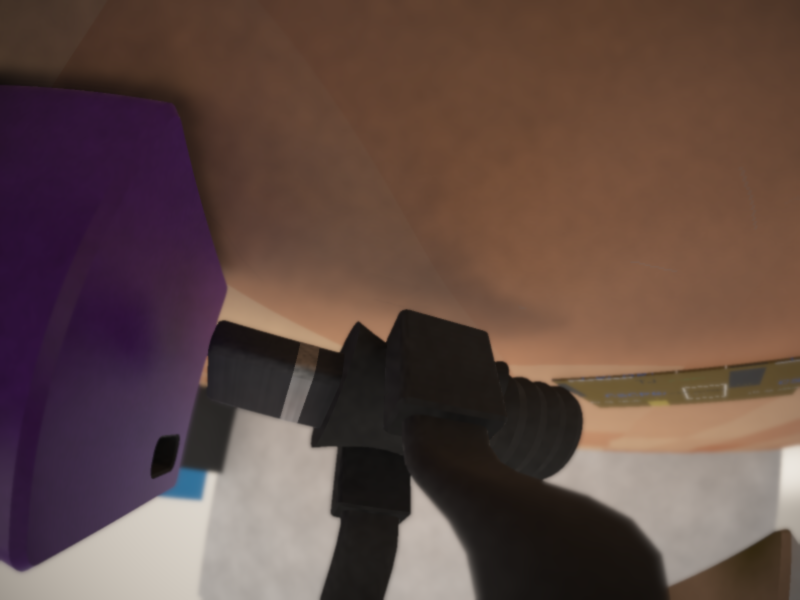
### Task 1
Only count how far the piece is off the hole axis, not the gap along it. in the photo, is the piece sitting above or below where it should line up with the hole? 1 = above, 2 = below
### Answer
1
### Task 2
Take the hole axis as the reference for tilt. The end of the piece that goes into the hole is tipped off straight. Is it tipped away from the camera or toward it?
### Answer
toward
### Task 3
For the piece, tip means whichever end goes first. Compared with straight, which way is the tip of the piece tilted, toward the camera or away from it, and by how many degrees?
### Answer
Toward the camera, 2.0°
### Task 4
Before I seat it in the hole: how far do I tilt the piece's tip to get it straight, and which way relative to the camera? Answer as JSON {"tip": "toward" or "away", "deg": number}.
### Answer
{"tip": "away", "deg": 2.0}
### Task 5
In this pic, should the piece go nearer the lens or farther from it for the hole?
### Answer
Farther
